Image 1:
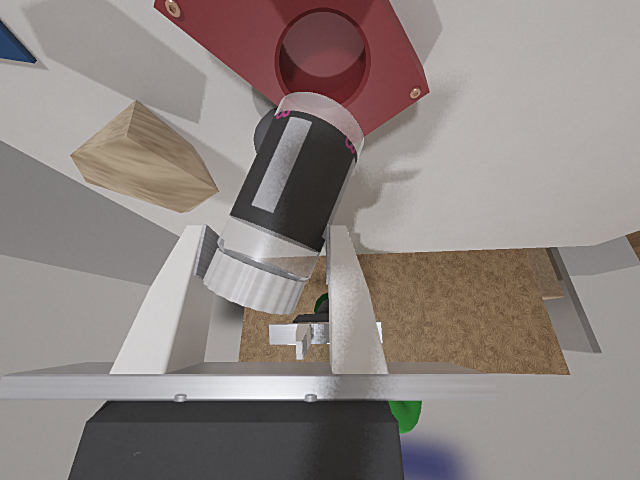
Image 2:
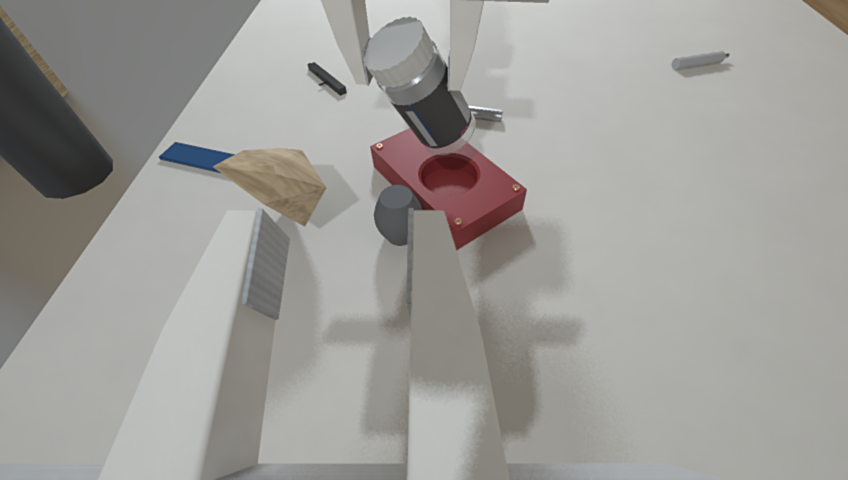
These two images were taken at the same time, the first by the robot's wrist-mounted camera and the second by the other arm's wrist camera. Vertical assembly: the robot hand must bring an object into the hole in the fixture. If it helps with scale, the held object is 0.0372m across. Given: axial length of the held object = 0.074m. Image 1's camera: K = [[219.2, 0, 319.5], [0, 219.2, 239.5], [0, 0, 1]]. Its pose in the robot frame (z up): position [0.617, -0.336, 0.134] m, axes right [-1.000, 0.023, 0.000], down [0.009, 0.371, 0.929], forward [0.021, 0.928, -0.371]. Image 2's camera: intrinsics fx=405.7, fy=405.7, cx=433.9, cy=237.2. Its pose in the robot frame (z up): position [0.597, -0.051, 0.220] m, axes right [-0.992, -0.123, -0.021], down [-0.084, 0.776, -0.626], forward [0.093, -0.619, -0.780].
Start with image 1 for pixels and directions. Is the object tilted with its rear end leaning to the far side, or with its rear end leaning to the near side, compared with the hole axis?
Far side
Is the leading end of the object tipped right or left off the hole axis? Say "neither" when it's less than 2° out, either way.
Right
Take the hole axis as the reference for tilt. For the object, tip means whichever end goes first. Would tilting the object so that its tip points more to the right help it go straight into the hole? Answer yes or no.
no
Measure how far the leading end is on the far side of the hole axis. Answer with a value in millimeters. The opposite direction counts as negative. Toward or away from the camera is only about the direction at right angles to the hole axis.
0.0
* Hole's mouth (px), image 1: (322, 71)
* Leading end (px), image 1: (322, 125)
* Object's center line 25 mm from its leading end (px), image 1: (299, 179)
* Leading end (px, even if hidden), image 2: (449, 132)
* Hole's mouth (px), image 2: (449, 172)
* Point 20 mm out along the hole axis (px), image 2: (449, 150)
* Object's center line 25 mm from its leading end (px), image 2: (433, 107)
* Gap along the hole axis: 35.0 mm
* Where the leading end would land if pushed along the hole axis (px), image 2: (449, 172)
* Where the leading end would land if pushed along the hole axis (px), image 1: (322, 71)
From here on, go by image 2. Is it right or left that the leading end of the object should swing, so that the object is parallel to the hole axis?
Left
